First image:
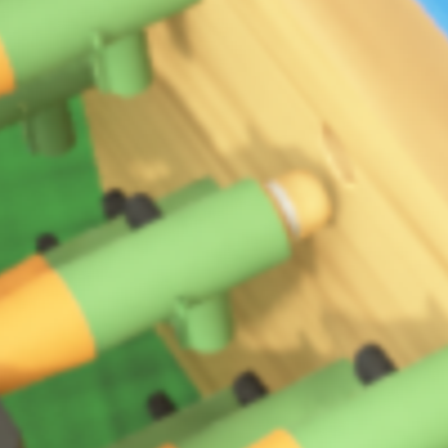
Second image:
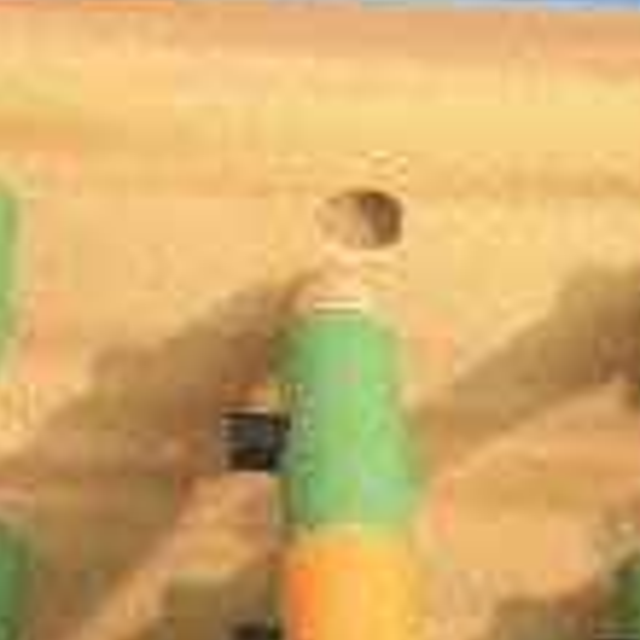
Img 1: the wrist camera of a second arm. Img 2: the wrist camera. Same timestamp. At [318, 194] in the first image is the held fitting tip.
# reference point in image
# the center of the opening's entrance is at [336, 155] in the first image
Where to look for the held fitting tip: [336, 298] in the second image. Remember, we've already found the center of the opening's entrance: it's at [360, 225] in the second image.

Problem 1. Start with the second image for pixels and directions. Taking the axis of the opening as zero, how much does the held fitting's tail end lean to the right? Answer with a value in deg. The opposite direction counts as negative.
0
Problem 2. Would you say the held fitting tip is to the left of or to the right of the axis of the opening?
left
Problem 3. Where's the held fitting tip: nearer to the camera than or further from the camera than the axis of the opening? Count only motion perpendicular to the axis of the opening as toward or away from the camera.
further
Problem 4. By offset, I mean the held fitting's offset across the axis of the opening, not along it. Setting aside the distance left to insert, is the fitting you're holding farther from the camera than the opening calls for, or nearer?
Farther
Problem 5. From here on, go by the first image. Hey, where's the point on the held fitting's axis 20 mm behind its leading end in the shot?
[111, 295]
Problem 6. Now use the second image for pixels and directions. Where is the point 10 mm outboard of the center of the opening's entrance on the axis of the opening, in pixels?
[366, 327]
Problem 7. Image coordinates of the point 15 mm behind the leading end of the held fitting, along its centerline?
[342, 461]
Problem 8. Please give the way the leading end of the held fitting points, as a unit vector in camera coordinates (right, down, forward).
[0.02, -0.64, 0.76]
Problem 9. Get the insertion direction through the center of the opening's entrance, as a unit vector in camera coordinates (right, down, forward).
[0.02, -0.64, 0.76]
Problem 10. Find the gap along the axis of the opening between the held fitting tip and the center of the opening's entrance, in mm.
1.5 mm
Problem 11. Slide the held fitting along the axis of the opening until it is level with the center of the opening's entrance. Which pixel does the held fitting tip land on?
[335, 284]
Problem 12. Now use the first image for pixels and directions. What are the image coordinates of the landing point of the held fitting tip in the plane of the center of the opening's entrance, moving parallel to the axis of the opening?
[333, 186]
